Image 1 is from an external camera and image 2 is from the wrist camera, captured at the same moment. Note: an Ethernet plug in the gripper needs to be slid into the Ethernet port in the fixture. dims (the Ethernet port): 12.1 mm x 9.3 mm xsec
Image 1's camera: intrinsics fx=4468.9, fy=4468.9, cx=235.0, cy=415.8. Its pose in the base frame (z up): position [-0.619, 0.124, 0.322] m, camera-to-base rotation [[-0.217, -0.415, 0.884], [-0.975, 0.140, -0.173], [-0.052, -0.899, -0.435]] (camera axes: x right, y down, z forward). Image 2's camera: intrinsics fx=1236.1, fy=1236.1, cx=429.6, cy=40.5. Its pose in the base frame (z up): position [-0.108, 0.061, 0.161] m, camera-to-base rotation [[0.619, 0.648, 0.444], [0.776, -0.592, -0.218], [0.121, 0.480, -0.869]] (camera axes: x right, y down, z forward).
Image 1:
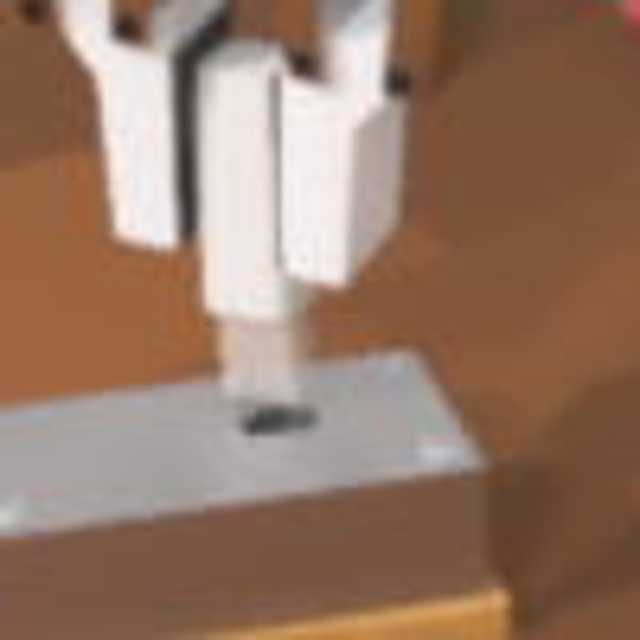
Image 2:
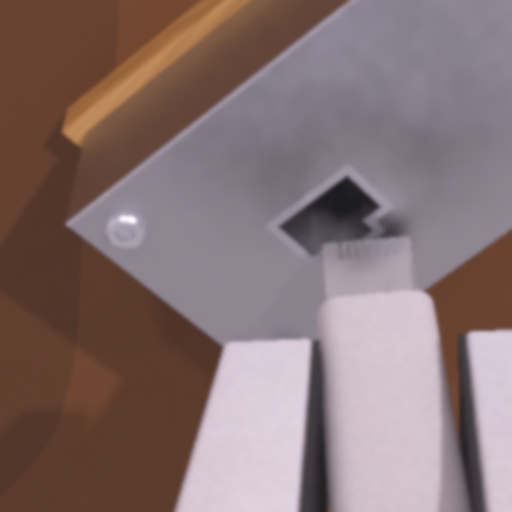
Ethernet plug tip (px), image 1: (268, 390)
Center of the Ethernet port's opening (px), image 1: (280, 423)
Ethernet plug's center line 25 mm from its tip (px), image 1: (260, 239)
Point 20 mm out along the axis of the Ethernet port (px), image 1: (273, 302)
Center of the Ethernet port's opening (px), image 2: (329, 216)
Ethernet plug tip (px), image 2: (367, 258)
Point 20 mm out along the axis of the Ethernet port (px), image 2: (338, 318)
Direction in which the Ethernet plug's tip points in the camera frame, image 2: [-0.12, -0.48, 0.87]
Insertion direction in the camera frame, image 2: [-0.12, -0.48, 0.87]
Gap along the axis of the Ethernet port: 0.0022 m
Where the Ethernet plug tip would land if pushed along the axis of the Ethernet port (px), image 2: (365, 248)
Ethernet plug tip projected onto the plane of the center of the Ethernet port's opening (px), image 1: (268, 403)

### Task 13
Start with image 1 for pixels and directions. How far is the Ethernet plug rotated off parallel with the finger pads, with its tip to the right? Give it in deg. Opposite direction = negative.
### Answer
5

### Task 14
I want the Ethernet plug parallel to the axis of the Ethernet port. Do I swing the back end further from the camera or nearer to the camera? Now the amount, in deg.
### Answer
0°

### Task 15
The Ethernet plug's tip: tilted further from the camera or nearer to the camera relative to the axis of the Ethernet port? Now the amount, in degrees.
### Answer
0°

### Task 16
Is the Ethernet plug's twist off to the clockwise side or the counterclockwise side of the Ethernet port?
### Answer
clockwise

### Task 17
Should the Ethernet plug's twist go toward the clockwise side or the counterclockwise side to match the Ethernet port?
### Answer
counterclockwise

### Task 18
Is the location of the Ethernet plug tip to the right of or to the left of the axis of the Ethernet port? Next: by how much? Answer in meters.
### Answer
0.0015 m left

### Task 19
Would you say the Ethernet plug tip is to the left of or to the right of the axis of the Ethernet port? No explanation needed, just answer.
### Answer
Left

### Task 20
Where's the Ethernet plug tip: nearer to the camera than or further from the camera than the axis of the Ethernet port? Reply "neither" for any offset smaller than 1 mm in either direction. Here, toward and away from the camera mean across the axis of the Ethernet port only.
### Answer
Further

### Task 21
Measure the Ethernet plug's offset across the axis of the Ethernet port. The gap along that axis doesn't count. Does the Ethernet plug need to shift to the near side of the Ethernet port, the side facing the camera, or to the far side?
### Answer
near
